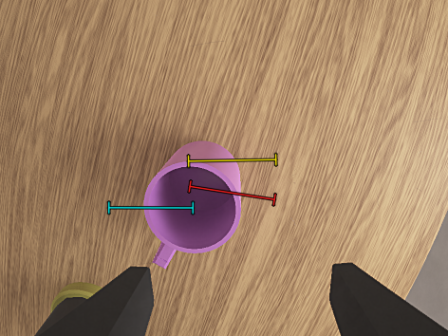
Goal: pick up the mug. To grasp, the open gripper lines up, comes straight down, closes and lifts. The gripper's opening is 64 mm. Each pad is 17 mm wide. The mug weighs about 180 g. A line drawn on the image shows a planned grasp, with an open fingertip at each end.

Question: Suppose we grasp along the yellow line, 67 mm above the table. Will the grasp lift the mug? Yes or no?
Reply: No
